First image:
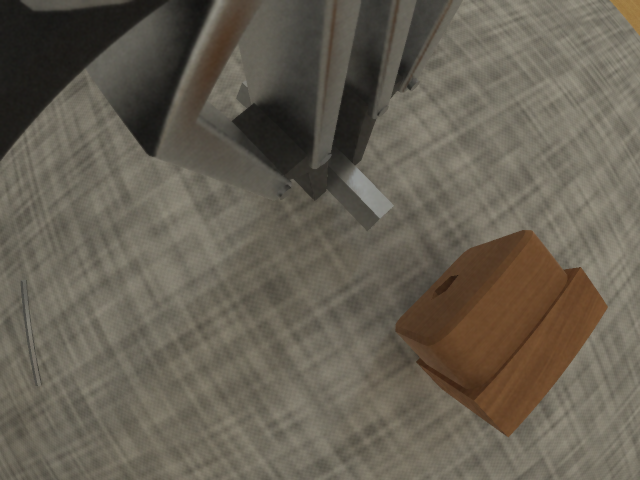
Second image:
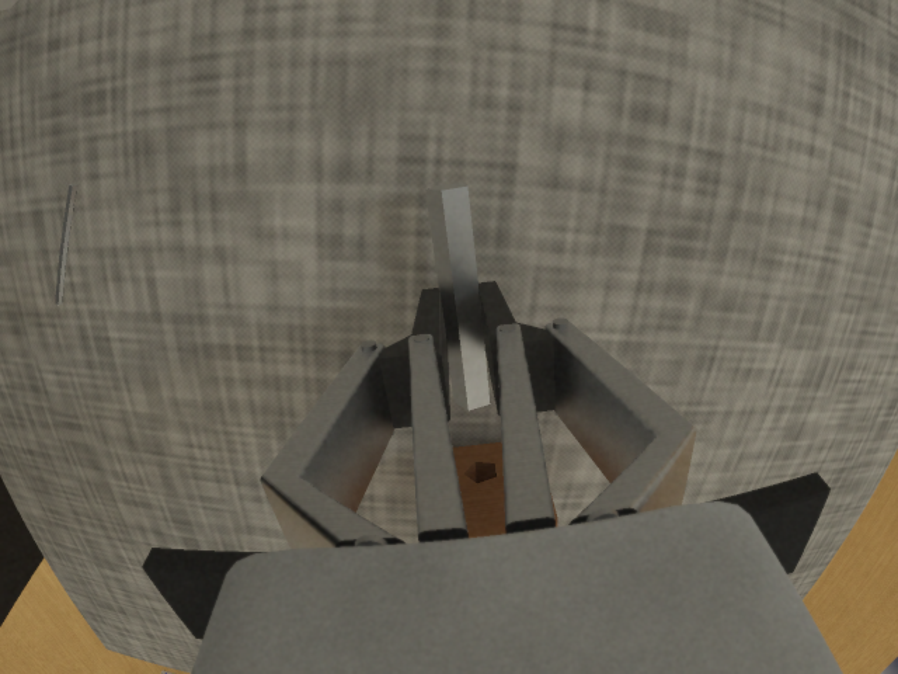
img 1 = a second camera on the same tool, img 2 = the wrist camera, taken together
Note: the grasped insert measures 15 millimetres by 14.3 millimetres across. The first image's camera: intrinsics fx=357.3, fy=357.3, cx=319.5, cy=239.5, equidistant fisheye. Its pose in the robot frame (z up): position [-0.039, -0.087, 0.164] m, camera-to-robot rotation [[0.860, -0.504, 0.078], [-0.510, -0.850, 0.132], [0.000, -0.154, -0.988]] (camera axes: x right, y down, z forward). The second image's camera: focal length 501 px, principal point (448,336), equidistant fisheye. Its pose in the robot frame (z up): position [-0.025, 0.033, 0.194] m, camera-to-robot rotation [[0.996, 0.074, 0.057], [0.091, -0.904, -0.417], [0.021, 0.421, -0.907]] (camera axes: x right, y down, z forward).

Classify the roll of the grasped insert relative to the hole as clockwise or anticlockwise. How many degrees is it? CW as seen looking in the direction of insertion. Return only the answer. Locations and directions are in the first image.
0 degrees
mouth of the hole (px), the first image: (444,286)
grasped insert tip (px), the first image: (381,218)
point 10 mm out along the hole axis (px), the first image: (428,269)
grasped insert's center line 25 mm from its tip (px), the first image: (339,175)
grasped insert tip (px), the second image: (473,399)
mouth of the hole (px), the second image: (481,471)
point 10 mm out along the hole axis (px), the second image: (479,454)
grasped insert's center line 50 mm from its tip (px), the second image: (459,283)
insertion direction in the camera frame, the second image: [0.12, 0.90, 0.42]
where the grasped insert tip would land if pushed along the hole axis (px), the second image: (481,471)
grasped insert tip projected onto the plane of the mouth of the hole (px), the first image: (444,286)
